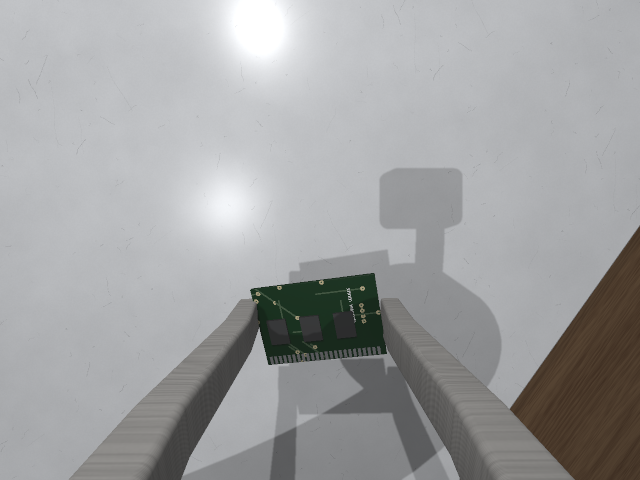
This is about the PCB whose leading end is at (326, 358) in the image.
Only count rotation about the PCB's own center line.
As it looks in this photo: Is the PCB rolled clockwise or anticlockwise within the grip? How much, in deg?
clockwise, 7°

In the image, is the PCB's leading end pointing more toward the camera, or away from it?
away
